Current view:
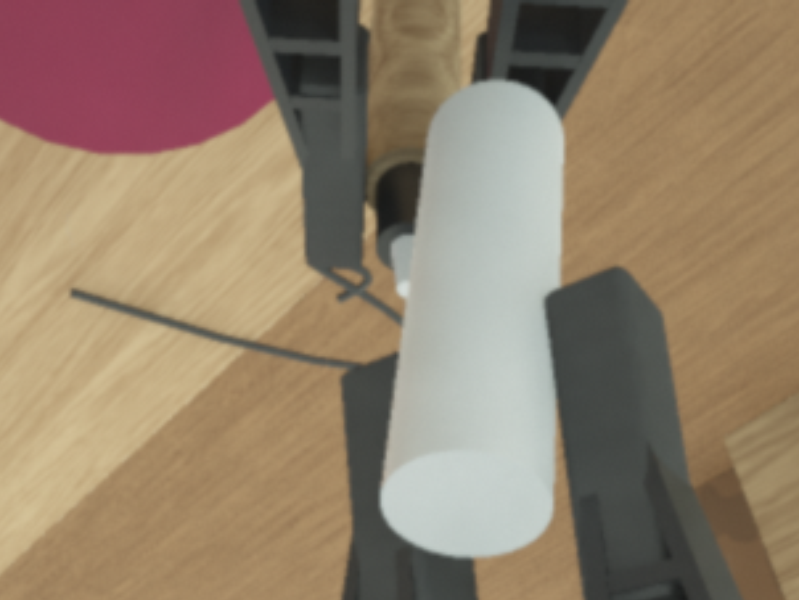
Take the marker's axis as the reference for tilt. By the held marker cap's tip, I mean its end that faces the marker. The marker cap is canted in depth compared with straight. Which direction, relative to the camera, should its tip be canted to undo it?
Toward the camera
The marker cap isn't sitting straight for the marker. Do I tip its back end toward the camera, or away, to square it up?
Away
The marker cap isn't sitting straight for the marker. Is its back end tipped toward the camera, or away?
Toward
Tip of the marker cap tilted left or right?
Right
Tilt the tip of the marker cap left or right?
Left
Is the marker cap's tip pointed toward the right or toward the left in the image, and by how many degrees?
Toward the right, 4°
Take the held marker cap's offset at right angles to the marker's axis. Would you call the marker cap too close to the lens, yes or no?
Yes
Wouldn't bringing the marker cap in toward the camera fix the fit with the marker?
No
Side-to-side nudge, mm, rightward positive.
-9.1 mm
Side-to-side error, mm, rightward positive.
9.1 mm
